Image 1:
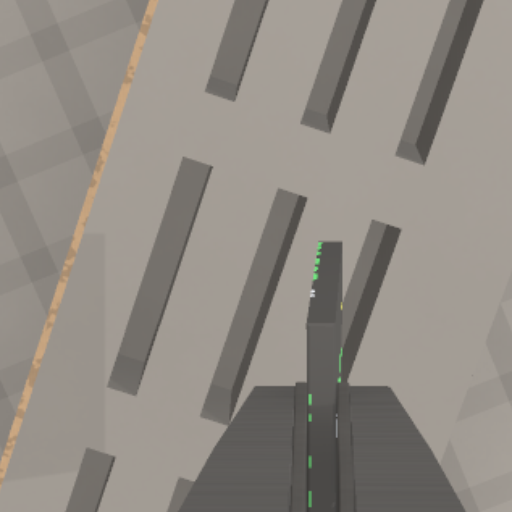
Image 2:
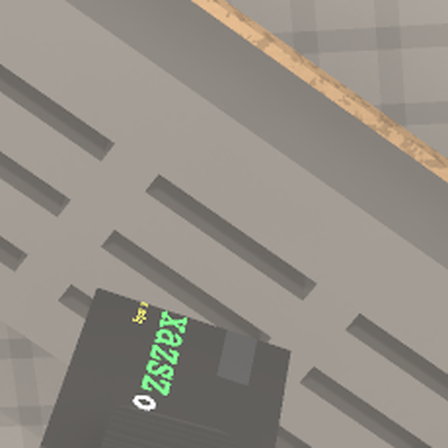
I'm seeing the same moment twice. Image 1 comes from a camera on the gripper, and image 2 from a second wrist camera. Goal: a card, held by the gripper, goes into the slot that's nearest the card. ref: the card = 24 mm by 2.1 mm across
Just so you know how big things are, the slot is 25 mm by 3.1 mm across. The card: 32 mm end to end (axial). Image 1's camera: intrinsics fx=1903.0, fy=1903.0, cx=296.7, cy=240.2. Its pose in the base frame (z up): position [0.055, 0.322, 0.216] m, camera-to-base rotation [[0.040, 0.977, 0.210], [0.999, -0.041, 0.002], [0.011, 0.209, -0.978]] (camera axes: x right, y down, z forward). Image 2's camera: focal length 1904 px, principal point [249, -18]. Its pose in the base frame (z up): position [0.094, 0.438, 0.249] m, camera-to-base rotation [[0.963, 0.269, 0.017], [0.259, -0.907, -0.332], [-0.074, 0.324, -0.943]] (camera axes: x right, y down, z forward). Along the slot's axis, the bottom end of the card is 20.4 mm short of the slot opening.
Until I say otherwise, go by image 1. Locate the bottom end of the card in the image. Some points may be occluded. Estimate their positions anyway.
[330, 371]
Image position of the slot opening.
[346, 338]
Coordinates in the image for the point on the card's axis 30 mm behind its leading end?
[321, 473]
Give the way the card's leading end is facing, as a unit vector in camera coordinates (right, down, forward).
[0.04, -0.19, 0.98]
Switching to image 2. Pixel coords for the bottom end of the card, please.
[191, 325]
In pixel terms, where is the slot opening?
[231, 238]
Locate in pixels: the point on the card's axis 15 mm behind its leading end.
[173, 397]
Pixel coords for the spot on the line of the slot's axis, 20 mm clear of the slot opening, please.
[217, 314]
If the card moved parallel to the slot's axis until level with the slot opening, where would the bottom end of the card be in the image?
[208, 246]
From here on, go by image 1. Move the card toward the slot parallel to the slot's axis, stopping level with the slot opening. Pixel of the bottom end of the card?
[324, 315]
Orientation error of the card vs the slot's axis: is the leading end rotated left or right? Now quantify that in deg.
right, 3°
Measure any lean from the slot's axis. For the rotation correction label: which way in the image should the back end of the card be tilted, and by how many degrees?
Right, 3°
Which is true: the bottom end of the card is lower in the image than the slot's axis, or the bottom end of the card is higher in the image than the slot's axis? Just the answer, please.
higher
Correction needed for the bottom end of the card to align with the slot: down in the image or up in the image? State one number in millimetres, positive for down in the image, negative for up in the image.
2.5
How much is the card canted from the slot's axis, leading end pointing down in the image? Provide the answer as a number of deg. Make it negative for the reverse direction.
1
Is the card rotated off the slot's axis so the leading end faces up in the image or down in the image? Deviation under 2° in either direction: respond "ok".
ok
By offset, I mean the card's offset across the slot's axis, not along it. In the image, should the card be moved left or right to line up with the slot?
Right
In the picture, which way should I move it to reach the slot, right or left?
right
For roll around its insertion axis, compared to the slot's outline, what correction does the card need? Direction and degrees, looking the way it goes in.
Clockwise 19°
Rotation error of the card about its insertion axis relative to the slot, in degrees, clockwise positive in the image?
-19
